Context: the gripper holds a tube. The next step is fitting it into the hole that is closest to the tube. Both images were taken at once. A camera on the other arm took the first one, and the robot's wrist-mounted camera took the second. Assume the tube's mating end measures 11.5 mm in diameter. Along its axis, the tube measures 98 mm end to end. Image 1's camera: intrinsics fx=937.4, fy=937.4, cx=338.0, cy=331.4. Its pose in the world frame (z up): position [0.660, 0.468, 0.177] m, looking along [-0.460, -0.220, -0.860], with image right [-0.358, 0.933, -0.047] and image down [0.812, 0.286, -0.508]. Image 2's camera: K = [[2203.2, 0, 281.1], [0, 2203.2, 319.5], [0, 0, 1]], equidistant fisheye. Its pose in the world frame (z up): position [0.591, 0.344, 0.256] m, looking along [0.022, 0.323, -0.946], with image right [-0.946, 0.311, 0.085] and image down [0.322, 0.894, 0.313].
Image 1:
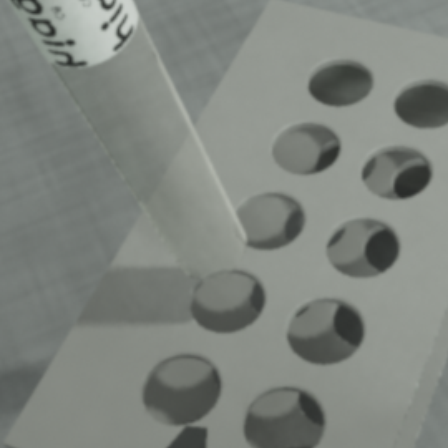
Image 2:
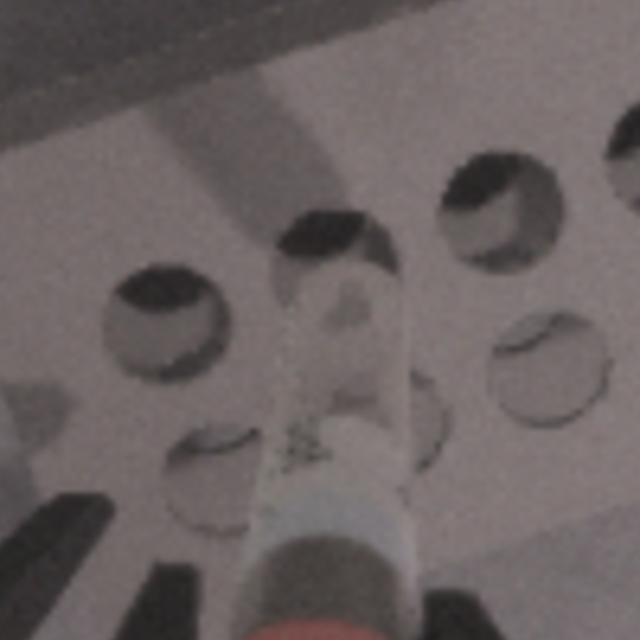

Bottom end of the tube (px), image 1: (212, 250)
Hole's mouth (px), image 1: (226, 299)
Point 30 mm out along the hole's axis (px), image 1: (195, 186)
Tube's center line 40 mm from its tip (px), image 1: (116, 78)
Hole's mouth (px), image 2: (334, 268)
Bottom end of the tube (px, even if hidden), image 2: (349, 315)
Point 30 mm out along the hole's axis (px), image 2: (371, 367)
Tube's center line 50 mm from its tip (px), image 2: (334, 496)
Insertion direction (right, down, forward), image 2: [-0.08, -0.31, 0.95]
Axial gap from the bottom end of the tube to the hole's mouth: 14.6 mm
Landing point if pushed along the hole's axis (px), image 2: (333, 270)
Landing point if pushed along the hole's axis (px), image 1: (226, 300)

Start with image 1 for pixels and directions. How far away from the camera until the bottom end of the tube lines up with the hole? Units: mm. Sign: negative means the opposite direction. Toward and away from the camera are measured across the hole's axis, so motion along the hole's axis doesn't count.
0.2

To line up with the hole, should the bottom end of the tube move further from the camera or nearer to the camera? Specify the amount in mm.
Further, 0.2 mm

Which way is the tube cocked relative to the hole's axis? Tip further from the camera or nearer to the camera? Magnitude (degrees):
Further, 2.1°

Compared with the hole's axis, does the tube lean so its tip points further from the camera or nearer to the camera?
Further
